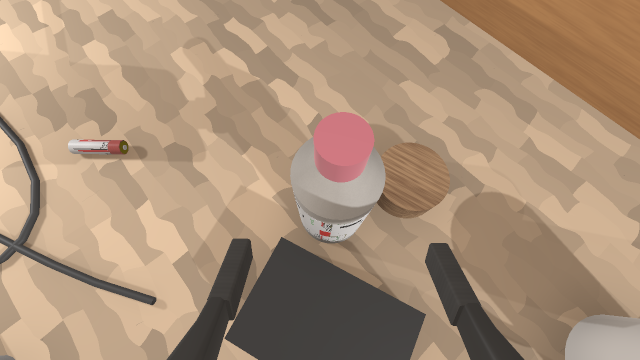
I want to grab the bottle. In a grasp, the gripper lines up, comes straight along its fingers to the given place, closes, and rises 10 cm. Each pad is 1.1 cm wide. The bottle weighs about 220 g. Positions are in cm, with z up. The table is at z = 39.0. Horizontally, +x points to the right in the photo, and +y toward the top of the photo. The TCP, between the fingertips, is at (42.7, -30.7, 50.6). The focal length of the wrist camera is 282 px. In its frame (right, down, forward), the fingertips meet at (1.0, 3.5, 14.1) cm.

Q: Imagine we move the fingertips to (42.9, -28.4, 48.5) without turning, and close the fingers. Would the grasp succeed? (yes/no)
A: no

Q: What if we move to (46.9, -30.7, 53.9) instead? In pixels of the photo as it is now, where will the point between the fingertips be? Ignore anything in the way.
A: (453, 241)

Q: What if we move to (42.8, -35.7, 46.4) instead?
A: (339, 347)

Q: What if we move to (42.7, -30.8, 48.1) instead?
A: (336, 256)

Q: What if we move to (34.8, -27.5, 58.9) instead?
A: (56, 91)

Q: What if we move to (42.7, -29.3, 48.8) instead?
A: (336, 229)

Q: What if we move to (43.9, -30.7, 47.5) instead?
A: (355, 256)

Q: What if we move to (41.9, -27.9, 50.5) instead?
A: (323, 197)

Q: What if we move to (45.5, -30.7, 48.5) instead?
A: (385, 254)
